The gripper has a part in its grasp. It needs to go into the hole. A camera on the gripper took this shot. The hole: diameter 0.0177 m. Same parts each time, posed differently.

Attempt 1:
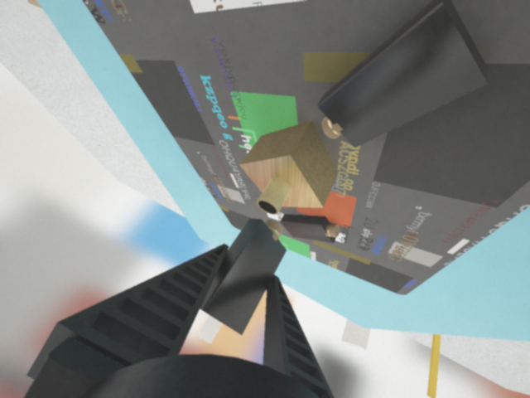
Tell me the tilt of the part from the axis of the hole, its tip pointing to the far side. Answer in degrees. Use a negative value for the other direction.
2

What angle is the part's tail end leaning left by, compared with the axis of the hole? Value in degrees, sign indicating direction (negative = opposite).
2

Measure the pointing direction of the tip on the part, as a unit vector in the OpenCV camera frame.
[0.48, -0.73, 0.49]

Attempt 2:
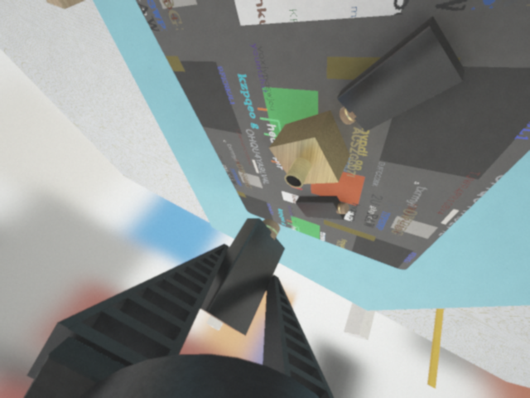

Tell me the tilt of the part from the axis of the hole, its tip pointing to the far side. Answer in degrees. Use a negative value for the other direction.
7

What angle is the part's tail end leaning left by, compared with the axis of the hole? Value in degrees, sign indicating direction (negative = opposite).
-1

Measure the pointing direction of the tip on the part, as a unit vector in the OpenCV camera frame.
[0.42, -0.73, 0.54]

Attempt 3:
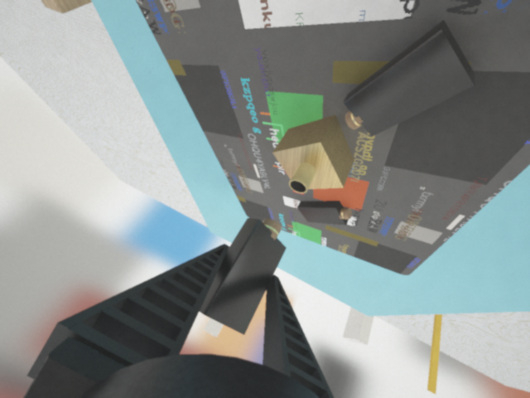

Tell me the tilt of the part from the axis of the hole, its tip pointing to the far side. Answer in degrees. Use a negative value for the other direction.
0

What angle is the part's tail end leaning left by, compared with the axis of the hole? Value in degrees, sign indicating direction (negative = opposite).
0

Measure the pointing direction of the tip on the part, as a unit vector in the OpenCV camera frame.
[0.45, -0.76, 0.46]

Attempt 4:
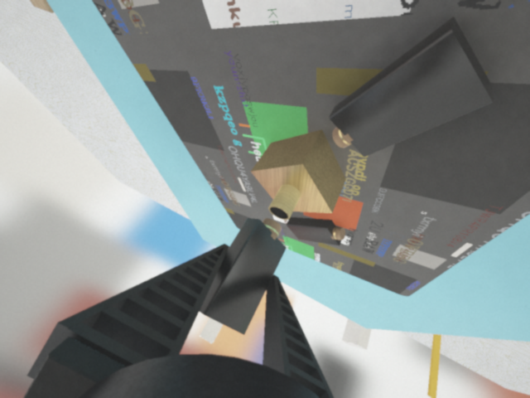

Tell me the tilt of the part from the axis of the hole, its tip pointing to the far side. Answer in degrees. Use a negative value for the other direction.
0

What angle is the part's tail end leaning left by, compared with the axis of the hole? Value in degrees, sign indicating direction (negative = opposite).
0

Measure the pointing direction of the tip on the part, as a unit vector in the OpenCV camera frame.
[0.45, -0.76, 0.46]

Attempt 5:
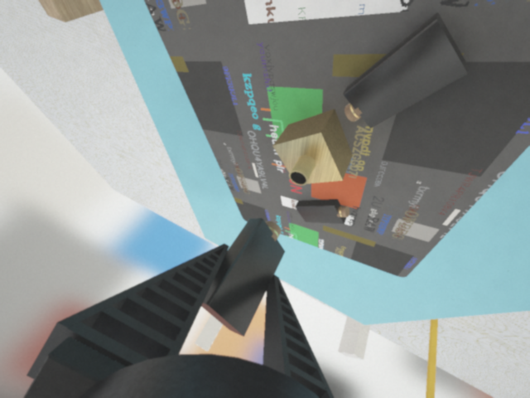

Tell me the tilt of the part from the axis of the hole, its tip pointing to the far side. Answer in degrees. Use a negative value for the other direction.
8

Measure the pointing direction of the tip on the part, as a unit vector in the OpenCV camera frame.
[0.43, -0.66, 0.62]

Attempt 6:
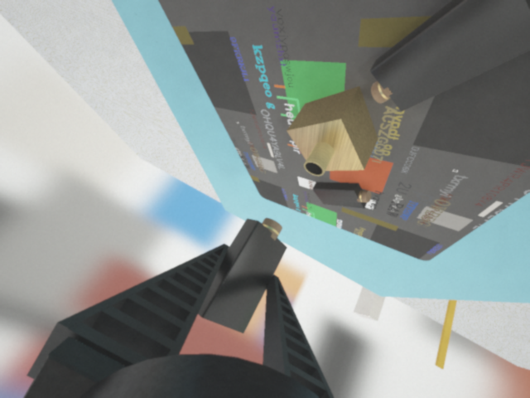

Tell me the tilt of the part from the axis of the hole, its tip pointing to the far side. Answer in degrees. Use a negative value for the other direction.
1

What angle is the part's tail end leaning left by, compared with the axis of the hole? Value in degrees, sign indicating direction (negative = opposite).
-1

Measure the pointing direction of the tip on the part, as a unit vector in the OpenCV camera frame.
[0.48, -0.80, 0.37]
